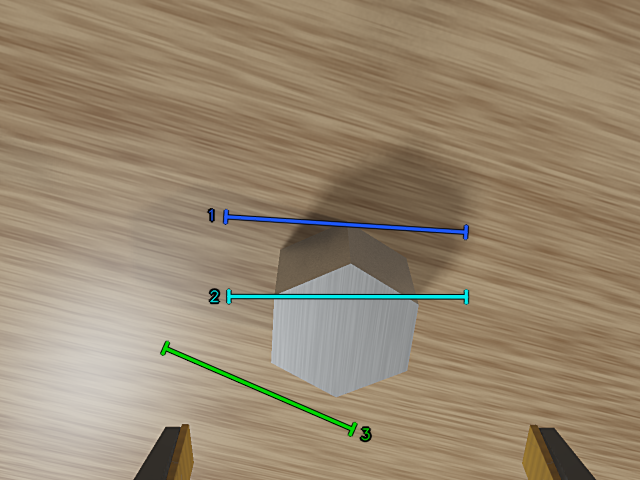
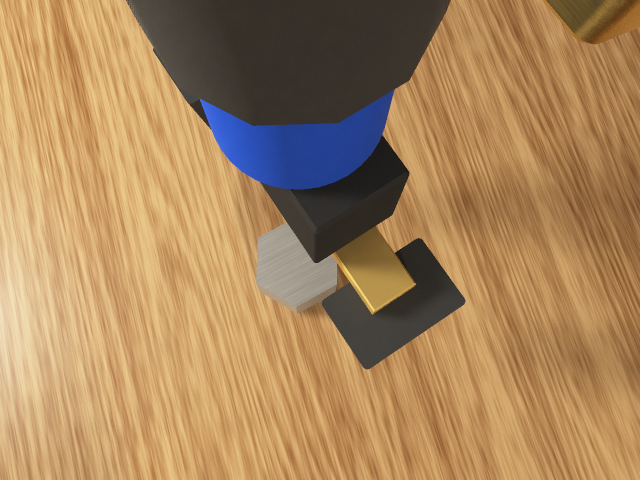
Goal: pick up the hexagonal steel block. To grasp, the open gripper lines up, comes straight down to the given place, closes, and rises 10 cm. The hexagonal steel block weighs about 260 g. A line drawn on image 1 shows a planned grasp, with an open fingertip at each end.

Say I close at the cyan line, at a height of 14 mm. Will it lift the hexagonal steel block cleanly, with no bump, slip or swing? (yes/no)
yes
